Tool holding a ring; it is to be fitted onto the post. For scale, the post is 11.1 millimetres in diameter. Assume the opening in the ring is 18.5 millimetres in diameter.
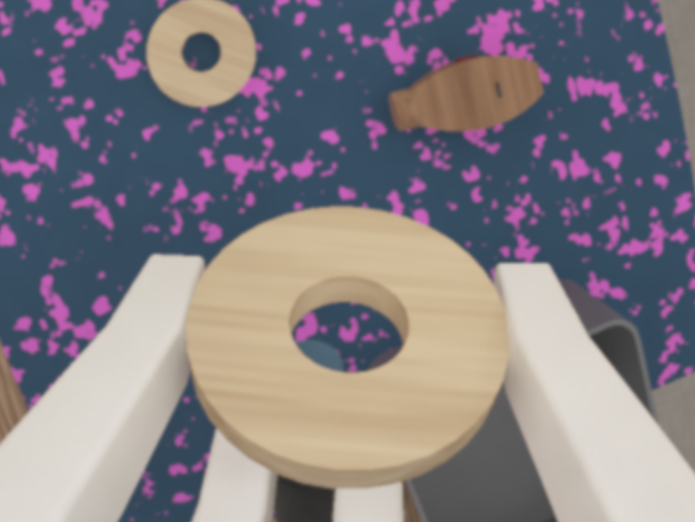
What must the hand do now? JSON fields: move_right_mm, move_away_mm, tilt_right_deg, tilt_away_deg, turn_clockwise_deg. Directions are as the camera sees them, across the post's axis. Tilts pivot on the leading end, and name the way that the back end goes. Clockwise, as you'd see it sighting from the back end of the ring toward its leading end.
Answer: {"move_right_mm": -6.1, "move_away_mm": -3.1, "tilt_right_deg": -3, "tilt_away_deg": 0, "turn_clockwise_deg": 0}
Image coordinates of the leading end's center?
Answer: (346, 347)
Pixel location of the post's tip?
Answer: (308, 368)
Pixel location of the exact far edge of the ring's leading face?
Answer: (343, 233)
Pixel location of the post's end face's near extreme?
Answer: (308, 397)
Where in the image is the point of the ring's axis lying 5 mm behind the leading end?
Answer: (348, 328)
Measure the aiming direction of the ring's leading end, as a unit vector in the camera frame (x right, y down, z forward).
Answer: [-0.01, 0.74, 0.67]
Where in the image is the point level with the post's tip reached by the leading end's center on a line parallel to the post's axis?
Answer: (346, 351)
